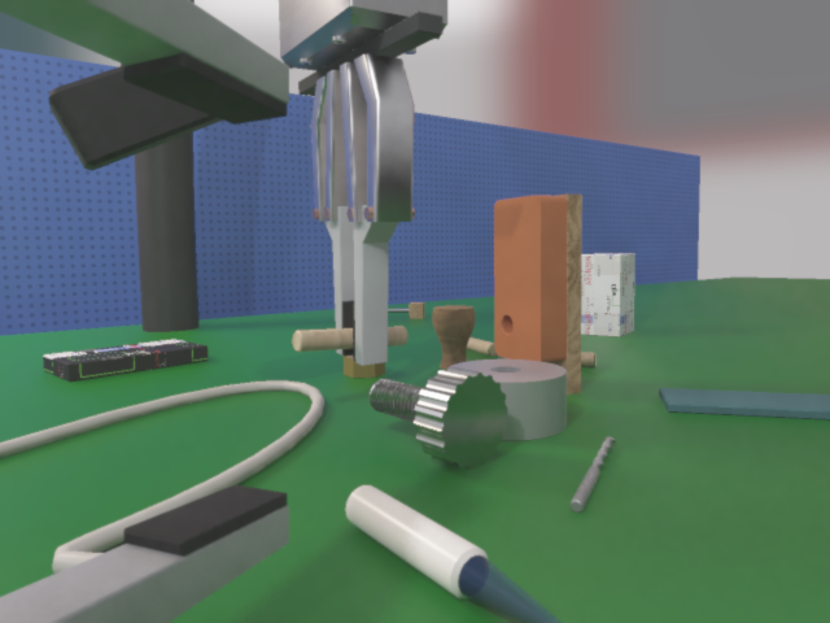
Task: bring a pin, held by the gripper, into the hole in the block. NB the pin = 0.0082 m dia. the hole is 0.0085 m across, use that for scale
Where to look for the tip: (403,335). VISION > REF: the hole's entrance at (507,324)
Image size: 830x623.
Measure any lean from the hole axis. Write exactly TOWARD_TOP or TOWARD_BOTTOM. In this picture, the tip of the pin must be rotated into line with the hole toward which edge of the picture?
TOWARD_TOP

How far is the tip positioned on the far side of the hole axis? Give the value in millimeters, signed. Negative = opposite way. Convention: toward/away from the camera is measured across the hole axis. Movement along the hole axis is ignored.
3.4

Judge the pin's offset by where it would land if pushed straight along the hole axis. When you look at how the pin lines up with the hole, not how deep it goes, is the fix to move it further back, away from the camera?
No

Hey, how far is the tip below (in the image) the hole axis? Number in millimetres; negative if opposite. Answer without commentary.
0.7

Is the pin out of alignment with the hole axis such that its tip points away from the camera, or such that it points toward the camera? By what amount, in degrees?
away, 9.5 degrees

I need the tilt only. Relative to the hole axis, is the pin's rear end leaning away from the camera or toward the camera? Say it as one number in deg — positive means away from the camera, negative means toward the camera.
-9.5
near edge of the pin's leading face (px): (408,335)
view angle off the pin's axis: 54.2 degrees
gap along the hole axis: 52.8 mm
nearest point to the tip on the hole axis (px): (406,333)
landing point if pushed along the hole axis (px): (502,326)
